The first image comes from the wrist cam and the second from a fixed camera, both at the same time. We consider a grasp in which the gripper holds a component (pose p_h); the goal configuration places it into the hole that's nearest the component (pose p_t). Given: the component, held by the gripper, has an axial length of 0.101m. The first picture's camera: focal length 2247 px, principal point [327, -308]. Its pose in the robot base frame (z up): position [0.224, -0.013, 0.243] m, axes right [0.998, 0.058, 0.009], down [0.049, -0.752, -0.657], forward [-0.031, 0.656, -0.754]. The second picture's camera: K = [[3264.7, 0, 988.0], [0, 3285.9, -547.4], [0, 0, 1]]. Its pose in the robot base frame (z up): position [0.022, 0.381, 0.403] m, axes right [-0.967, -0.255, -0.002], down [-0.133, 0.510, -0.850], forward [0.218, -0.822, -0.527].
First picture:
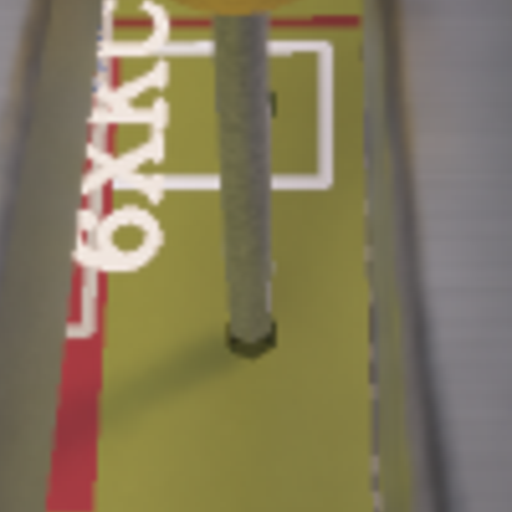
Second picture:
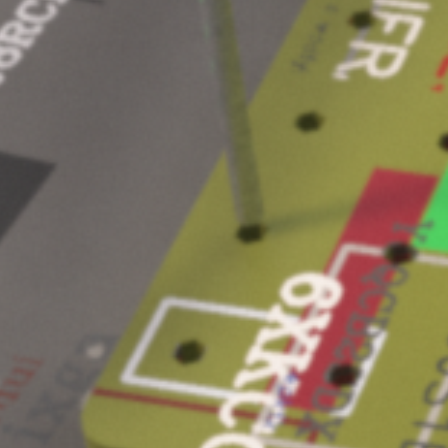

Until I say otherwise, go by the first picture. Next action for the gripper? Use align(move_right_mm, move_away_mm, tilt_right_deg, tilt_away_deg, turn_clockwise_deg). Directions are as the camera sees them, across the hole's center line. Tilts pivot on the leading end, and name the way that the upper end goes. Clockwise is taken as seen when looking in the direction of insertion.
align(0.0, 0.2, 0, 0, 0)
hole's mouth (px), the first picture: [250, 334]
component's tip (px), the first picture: [250, 323]
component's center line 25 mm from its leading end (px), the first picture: [245, 184]
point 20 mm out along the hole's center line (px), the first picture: [246, 226]
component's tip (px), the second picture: [250, 217]
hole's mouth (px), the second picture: [252, 231]
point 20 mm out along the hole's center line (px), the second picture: [235, 129]
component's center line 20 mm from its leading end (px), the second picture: [233, 114]
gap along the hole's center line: 2.6 mm
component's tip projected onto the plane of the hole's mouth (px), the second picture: [252, 230]
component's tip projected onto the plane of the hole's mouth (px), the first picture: [251, 336]
